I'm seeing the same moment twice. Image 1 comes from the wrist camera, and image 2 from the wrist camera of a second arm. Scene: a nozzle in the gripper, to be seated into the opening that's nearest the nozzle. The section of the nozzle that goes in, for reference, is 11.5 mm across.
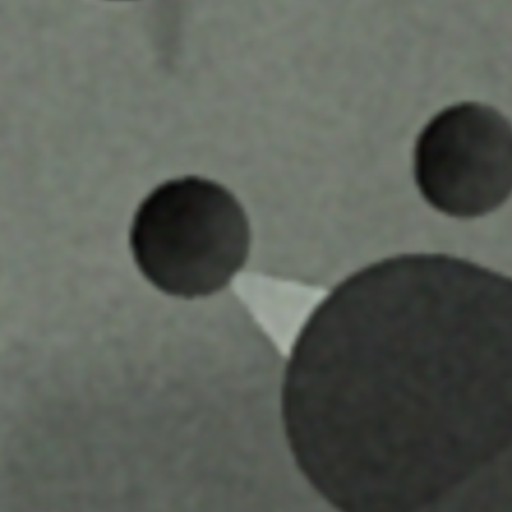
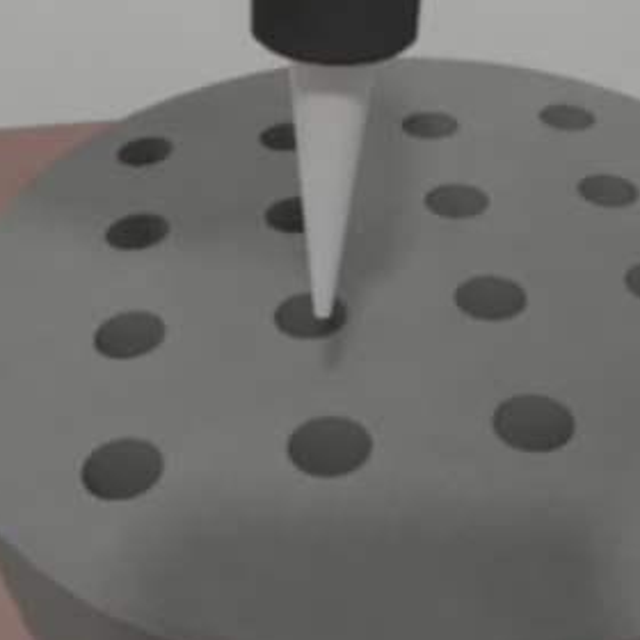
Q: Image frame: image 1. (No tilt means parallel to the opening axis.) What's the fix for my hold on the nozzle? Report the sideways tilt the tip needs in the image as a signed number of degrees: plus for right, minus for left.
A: 4.0°
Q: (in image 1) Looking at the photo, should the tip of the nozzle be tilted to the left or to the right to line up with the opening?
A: To the right.
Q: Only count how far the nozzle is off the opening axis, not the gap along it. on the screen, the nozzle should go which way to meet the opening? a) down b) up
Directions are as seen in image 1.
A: a
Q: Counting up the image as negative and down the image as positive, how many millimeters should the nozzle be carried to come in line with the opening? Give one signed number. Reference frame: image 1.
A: +1.0 mm
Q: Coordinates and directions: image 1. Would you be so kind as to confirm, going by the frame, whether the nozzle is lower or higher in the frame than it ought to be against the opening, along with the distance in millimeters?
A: Higher, 1.0 mm
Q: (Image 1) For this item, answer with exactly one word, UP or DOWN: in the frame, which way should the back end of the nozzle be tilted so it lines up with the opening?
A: DOWN
